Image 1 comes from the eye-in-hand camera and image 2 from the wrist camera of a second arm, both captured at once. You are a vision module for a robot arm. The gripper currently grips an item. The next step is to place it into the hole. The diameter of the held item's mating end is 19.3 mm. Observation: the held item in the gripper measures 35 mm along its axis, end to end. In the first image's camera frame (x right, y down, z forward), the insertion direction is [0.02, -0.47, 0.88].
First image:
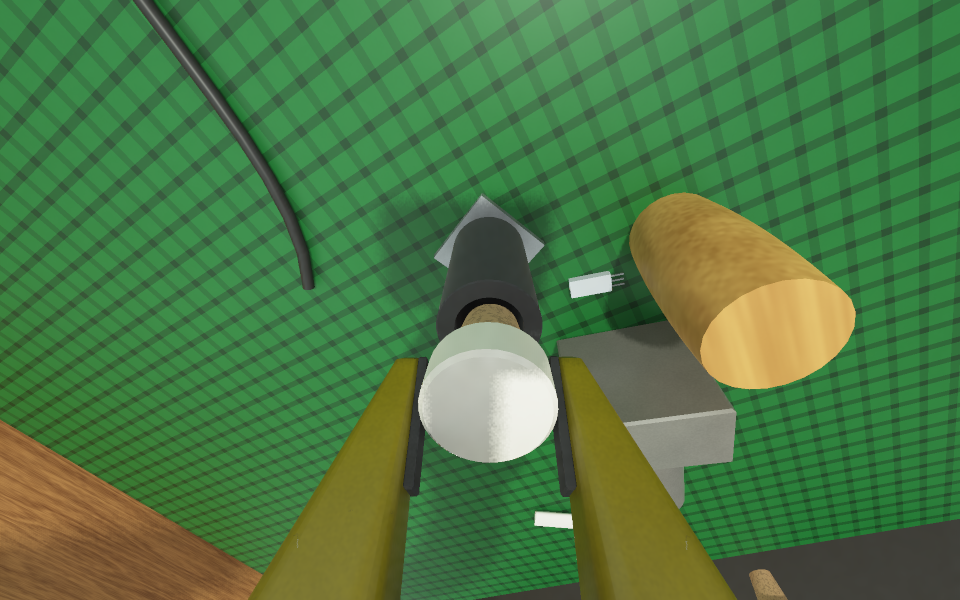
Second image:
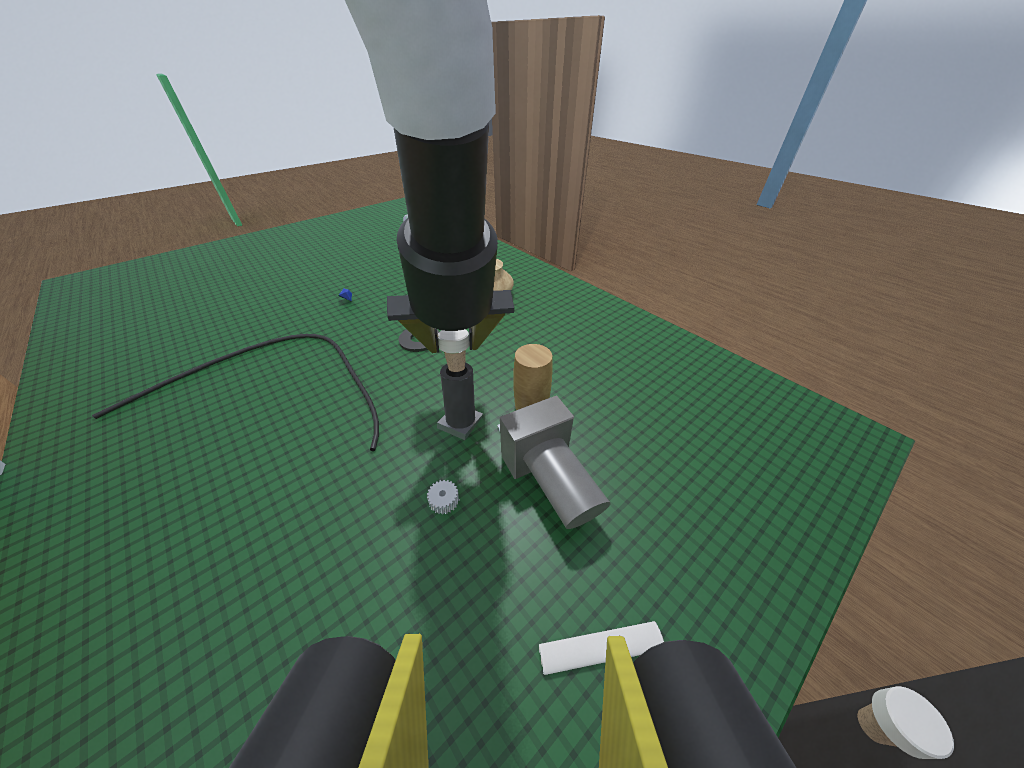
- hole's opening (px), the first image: (489, 328)
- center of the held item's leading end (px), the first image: (490, 328)
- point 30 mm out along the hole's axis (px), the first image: (489, 404)
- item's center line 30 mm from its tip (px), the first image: (488, 397)
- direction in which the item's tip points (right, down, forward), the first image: [0.04, -0.39, 0.92]
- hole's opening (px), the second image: (456, 370)
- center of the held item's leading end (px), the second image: (456, 367)
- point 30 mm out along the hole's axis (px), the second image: (454, 343)
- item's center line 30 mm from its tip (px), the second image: (453, 338)
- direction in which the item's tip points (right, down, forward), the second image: [0.01, 0.83, 0.56]
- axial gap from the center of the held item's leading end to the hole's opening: 2 mm
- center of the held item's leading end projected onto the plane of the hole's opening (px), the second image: (456, 369)
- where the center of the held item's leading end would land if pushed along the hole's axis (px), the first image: (490, 324)
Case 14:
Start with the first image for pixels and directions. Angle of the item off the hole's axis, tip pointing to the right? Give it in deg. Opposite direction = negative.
1
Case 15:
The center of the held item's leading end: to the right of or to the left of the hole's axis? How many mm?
0 mm
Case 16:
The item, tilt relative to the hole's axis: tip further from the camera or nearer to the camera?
further
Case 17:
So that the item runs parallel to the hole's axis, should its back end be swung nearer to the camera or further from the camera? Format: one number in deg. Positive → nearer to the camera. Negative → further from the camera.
-5
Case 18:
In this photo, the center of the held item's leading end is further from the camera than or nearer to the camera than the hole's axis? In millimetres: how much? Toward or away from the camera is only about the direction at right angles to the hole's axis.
nearer, 1 mm
